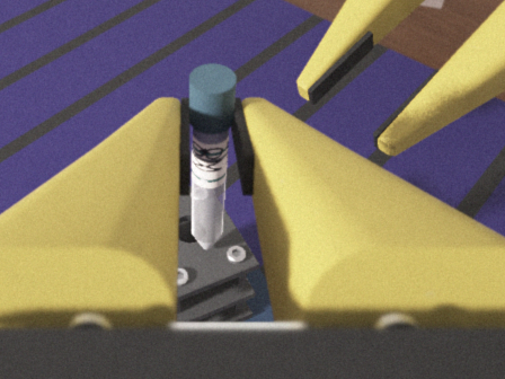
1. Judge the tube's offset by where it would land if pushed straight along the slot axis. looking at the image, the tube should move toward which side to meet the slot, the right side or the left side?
the left side
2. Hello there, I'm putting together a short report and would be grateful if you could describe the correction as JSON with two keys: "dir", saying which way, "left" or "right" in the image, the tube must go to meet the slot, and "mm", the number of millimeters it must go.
{"dir": "left", "mm": 5.6}
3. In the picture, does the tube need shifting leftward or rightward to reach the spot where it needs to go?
It needs shifting leftward.
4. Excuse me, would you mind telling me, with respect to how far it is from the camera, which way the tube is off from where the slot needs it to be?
Too near the camera
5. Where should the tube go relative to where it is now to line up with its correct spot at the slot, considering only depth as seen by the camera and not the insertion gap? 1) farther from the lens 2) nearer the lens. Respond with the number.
1
